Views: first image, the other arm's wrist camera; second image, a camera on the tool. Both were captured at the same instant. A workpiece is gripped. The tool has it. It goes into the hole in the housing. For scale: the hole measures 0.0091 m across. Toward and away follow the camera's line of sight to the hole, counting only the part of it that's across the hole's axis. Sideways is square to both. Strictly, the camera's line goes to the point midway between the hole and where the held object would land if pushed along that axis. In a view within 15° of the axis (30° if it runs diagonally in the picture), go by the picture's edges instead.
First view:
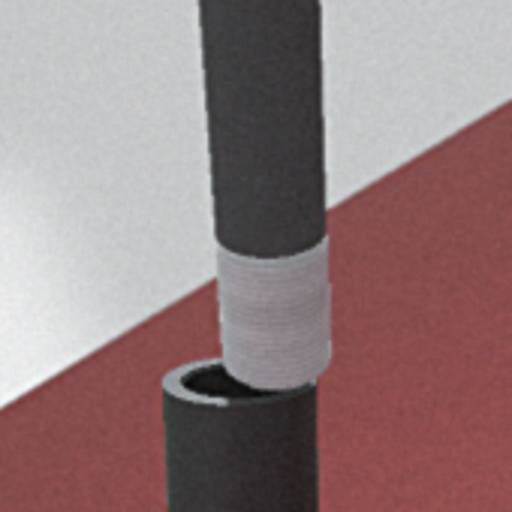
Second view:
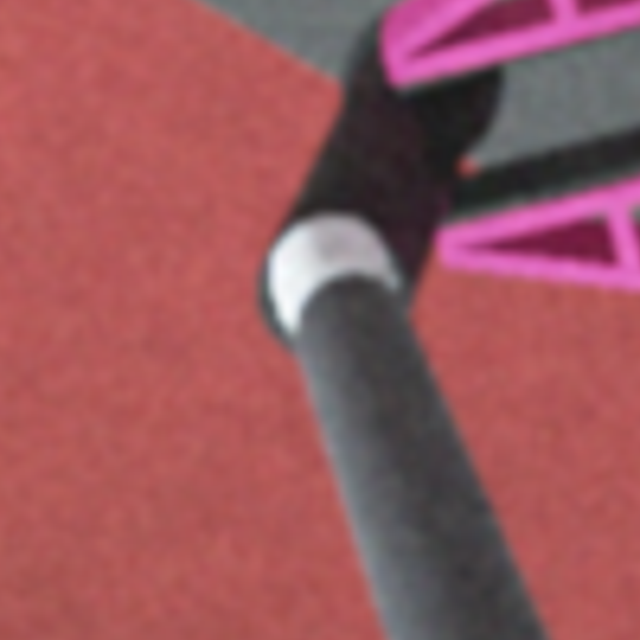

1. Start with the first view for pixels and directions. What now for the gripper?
Swing the workpiece's rear end 18° to the far side, pivoting on its leading end. Move the workpiece 3.1 mm left and 0.6 mm to the far side. Then push it straight in.

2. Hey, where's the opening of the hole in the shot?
(239, 379)

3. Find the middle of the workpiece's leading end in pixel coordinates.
(277, 366)

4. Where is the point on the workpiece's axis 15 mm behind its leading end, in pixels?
(269, 202)

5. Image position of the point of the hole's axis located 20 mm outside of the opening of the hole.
(232, 136)

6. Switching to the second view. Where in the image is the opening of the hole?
(333, 296)

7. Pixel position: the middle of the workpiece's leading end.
(328, 265)

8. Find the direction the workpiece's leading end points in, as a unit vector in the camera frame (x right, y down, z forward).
[-0.27, -0.21, 0.94]

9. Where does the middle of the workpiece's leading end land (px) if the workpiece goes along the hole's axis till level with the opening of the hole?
(330, 258)

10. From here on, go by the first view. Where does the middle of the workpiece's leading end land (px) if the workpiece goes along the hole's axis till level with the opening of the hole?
(277, 381)

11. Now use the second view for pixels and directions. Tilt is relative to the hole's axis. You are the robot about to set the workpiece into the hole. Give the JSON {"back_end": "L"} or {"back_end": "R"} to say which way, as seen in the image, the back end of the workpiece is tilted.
{"back_end": "R"}
